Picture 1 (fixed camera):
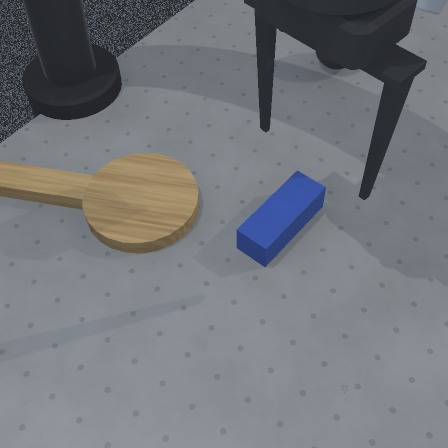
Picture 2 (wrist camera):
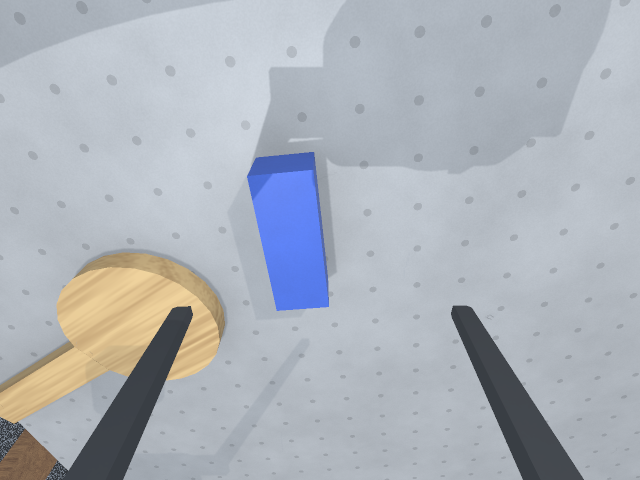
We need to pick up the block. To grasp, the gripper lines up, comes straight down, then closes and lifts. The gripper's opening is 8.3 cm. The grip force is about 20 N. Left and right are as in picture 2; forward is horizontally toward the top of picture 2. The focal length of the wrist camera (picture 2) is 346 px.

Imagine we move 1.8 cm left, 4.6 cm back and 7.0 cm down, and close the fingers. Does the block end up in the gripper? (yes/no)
yes

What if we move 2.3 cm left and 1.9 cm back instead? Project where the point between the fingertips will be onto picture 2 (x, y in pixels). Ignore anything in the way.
(256, 350)

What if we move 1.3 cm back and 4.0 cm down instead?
(321, 268)

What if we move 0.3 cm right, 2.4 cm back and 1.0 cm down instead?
(328, 338)

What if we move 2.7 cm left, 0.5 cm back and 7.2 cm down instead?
(267, 218)
